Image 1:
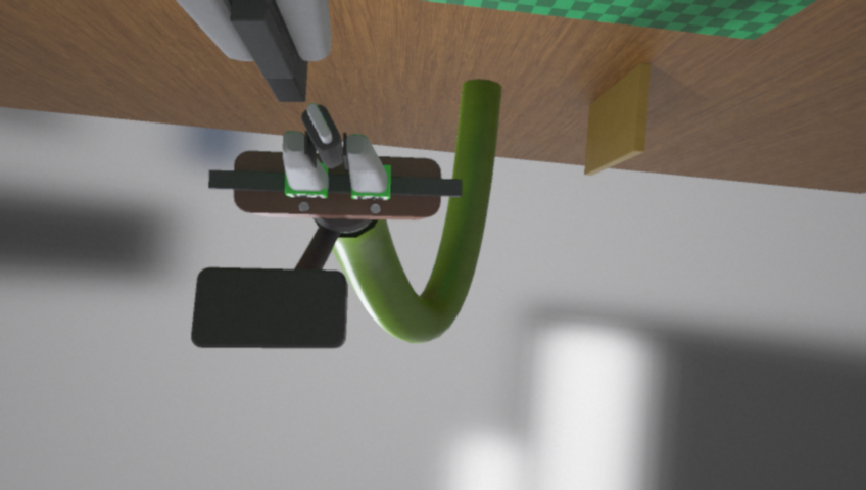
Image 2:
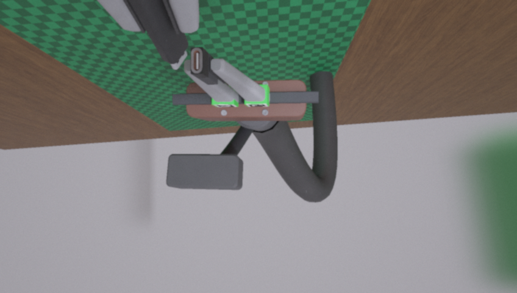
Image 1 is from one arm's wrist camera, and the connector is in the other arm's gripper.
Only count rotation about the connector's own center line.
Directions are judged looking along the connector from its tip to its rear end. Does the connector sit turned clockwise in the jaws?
no
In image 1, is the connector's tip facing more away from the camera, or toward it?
toward
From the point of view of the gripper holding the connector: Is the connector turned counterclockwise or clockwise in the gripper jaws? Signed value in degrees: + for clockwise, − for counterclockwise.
28
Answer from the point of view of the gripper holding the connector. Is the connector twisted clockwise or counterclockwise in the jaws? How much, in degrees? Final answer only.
clockwise, 28°
